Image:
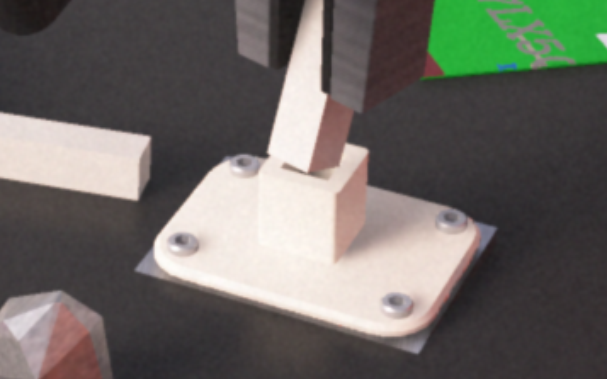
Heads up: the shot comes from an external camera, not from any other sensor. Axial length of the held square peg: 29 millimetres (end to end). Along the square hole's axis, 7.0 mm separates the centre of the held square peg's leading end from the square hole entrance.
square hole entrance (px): (313, 161)
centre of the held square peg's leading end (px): (303, 160)
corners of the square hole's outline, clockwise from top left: (300, 141), (348, 154), (328, 180), (279, 168)
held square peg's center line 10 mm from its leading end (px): (318, 101)
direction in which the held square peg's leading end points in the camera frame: [-0.19, 0.94, 0.29]
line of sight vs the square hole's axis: 55°
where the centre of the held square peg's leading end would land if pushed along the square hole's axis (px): (302, 196)
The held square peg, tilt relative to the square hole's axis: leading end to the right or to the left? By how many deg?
12° left
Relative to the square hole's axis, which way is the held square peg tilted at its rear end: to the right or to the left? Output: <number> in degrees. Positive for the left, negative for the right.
-12
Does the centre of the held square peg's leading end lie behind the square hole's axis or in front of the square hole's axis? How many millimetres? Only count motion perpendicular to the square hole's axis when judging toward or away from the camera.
9.9 mm in front
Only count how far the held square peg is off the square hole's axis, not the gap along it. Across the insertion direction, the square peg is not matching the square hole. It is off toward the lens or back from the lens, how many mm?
Toward the lens, 9.9 mm.
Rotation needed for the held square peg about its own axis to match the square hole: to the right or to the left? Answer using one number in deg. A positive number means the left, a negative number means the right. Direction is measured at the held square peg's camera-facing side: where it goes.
-18
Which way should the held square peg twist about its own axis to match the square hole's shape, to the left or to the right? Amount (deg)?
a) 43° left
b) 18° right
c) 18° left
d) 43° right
b
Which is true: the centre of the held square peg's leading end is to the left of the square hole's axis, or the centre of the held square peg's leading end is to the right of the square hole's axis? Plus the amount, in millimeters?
1.6 mm left
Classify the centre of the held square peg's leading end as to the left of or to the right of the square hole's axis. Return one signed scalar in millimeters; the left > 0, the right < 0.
1.6
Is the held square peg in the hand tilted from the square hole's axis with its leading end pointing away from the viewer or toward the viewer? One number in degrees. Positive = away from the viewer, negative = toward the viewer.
-16
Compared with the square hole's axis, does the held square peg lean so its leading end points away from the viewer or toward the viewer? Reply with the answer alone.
toward
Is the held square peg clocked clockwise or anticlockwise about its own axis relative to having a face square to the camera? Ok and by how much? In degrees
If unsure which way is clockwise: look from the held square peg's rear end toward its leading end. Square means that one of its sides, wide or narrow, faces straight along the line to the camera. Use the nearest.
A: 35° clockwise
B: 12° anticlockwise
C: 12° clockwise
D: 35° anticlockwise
A
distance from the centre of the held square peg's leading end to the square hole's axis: 10.1 mm
